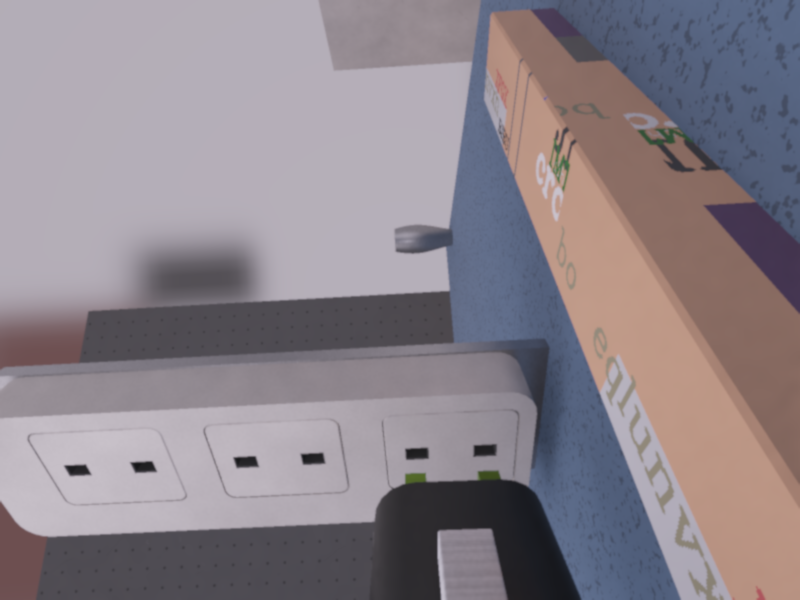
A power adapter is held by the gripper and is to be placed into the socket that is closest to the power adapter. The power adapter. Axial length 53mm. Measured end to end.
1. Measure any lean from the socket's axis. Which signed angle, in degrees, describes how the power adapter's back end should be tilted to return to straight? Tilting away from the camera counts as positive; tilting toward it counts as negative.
+11°
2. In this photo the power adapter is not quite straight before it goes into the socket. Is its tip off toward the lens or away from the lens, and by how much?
Away from the lens, 11°
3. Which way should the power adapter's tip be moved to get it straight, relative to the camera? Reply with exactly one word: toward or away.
toward
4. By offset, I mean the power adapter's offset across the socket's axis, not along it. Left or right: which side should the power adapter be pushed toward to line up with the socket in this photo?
right
